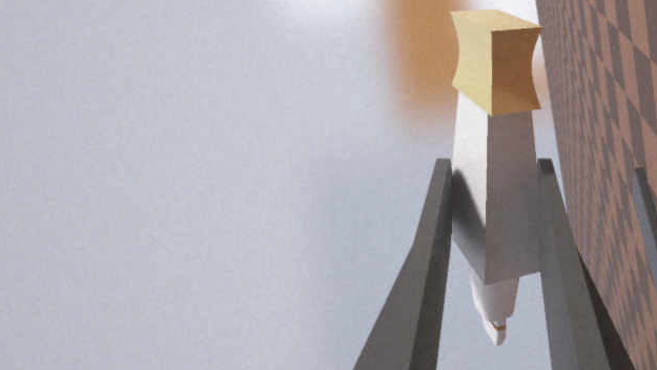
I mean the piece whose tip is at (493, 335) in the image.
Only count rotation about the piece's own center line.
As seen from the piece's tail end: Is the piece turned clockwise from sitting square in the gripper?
No
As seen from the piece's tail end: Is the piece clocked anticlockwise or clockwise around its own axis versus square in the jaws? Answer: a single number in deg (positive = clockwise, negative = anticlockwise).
-23
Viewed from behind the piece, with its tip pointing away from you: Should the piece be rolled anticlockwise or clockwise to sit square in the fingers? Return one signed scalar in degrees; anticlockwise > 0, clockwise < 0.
-23
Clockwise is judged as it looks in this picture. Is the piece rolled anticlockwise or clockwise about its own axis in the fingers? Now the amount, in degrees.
23° anticlockwise
